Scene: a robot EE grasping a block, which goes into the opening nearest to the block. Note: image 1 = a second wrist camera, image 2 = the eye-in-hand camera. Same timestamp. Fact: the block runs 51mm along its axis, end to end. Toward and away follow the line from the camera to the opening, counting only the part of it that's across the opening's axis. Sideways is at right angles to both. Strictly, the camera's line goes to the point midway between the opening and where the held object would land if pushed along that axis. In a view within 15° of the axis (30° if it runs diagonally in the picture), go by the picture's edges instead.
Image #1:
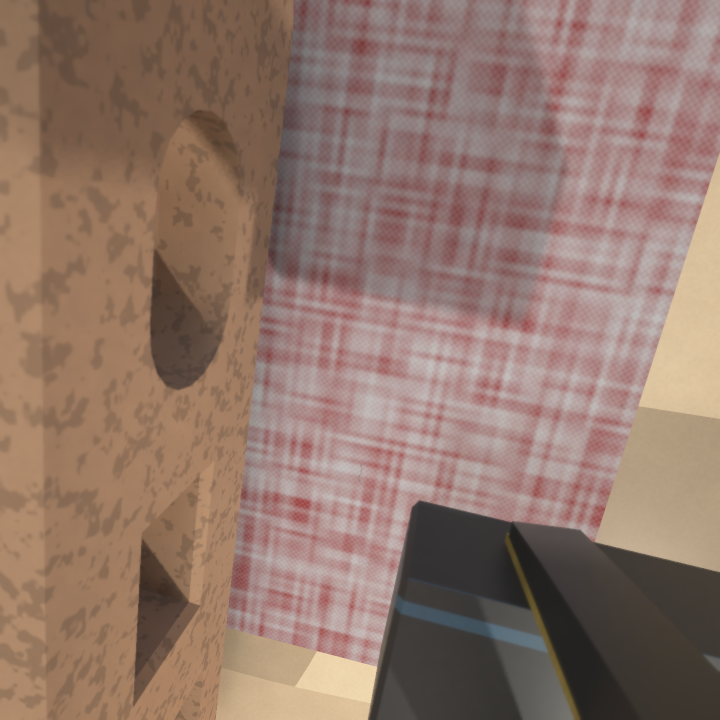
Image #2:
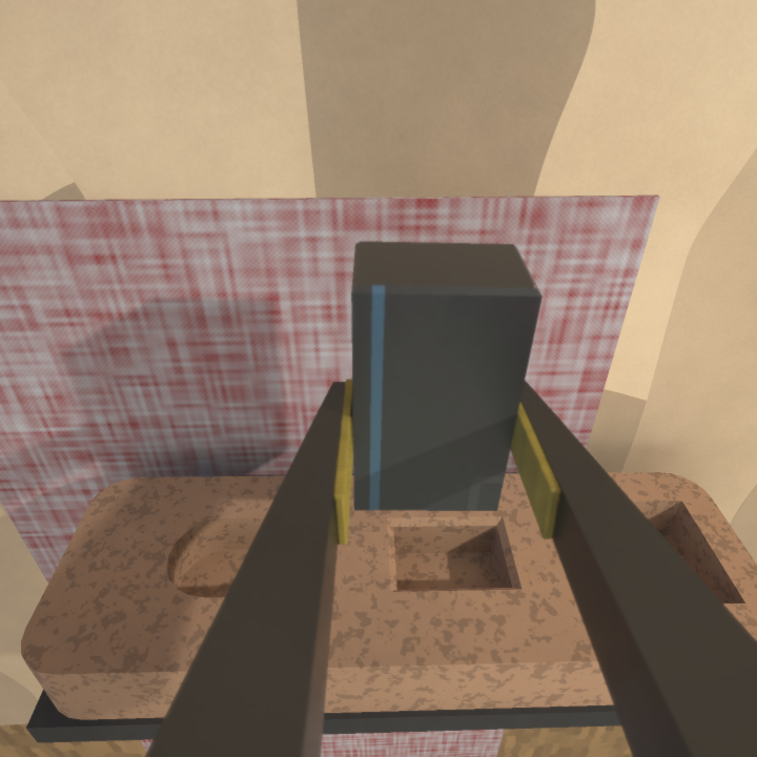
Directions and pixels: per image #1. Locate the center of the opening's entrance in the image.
[176, 575]
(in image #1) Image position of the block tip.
[388, 619]
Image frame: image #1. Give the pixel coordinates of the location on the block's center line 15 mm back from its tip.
[491, 647]
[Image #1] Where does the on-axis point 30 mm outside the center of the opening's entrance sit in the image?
[340, 620]
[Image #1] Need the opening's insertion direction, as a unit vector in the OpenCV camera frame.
[-0.97, -0.21, 0.11]
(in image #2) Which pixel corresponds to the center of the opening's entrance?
[450, 551]
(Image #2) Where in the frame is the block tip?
[422, 479]
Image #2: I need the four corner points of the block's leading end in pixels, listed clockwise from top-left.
[360, 450], [478, 452], [491, 510], [358, 509]
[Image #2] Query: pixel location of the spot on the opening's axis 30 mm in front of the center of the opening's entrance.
[462, 472]
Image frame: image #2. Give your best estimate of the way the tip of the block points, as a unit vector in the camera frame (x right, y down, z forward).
[-0.02, 0.81, 0.59]
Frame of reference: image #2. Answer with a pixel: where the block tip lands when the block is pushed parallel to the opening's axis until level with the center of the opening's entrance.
[413, 582]
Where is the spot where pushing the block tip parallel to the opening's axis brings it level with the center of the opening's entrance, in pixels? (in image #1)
[150, 555]
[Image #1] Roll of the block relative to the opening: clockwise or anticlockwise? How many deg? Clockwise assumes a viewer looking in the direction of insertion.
1 degree clockwise
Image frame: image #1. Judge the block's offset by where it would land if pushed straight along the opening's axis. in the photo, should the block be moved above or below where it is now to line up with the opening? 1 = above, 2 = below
2
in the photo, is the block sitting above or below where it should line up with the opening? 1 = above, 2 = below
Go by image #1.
1
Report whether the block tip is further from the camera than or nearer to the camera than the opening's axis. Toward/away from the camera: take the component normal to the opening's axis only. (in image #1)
Nearer
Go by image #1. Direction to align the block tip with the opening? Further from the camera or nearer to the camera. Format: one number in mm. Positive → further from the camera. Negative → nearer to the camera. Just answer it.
+14
